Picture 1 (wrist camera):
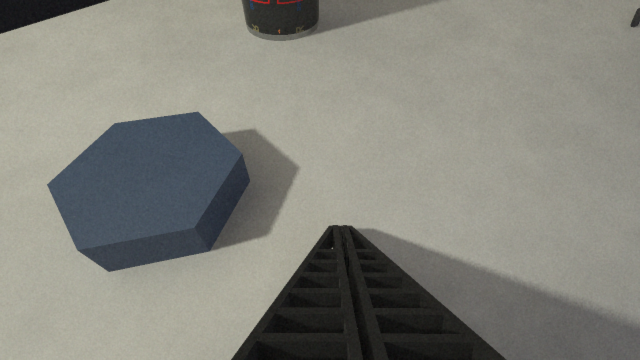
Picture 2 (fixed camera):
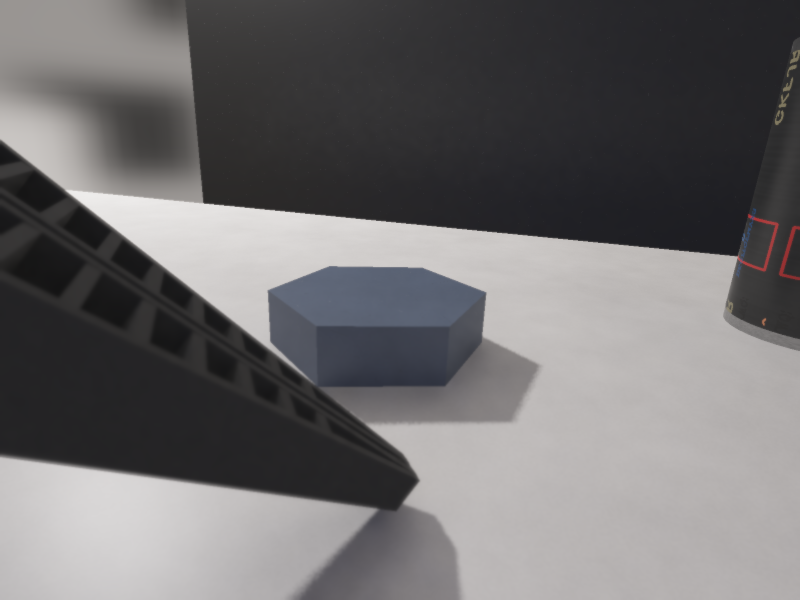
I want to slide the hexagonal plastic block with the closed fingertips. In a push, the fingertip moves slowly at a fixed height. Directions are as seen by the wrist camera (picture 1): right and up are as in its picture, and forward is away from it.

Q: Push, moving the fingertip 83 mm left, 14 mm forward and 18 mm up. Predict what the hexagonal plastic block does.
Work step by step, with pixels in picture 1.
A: The push goes from [340, 234] to [171, 193].
In picture 1, it goes mostly left.
The center of mass is at [158, 182]. Projected to the push's height, it's at [162, 188].
The push's line passes through the center of mass.
Pushing left, through the center of mass, slides it with almost no turn.
Answer: It slides along with almost no turn.

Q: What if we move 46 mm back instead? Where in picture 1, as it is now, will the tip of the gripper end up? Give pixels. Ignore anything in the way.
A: [350, 262]

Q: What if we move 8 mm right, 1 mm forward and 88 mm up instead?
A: [357, 38]

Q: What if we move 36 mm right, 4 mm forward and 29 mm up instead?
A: [418, 170]
